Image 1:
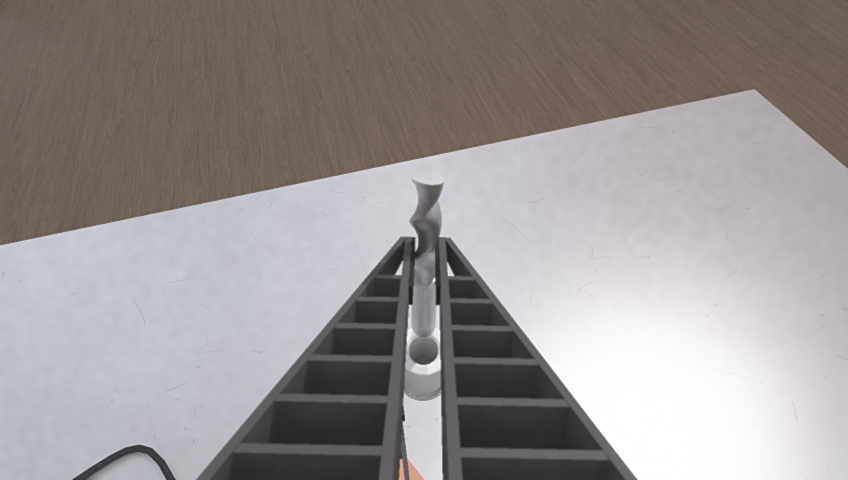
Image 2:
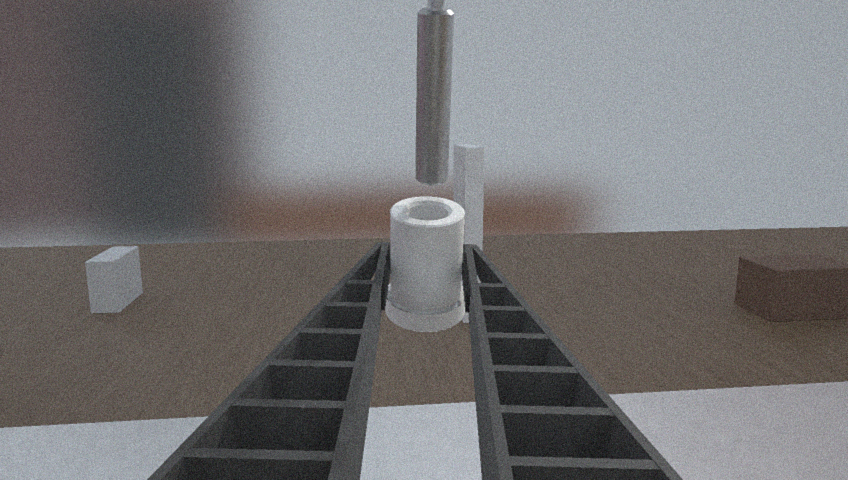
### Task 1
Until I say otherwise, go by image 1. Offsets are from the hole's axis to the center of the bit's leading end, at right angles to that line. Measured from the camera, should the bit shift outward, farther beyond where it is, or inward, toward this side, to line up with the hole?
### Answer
Inward
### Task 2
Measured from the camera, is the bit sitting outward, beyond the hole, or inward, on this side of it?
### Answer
Outward
